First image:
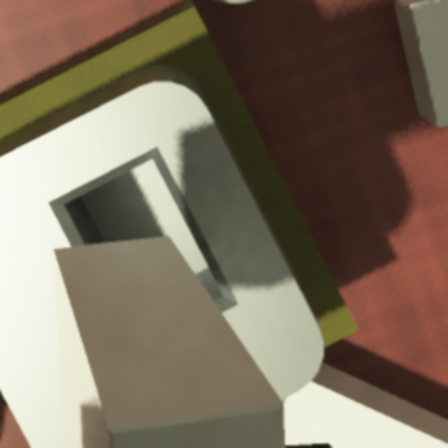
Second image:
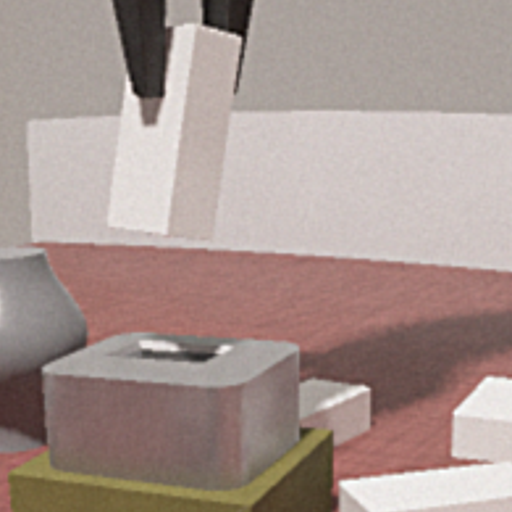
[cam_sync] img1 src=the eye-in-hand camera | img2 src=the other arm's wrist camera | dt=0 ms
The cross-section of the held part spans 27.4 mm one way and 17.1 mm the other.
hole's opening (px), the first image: (143, 253)
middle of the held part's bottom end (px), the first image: (116, 332)
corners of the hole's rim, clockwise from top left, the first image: (62, 207), (152, 161), (223, 299), (135, 345)
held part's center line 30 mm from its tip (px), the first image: (152, 424)
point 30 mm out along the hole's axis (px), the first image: (141, 309)
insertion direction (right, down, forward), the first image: [-0.04, -0.05, 1.00]
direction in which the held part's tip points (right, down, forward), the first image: [-0.22, -0.07, 0.97]
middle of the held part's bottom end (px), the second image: (158, 233)
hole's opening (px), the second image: (169, 351)
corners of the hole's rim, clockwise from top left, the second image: (113, 354), (141, 341), (225, 347), (200, 361)
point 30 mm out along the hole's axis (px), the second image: (166, 249)
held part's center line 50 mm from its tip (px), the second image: (183, 61)
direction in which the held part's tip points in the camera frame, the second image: [-0.14, 0.96, 0.23]
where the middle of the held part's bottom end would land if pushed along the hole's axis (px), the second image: (163, 354)
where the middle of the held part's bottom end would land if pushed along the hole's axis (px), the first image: (123, 263)
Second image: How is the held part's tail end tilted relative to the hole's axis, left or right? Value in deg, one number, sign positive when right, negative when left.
9
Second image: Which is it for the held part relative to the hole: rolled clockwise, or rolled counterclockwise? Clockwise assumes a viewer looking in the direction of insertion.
clockwise
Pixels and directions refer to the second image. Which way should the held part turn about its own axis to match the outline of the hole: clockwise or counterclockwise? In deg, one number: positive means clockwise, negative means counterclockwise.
-24
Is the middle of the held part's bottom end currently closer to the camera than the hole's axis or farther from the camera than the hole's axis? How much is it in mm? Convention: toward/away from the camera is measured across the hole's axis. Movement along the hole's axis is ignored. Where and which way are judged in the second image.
closer, 3.6 mm
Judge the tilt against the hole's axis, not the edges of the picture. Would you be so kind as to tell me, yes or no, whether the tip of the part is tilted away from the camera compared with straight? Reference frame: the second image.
No
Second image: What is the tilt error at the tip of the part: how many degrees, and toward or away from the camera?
5° toward the camera
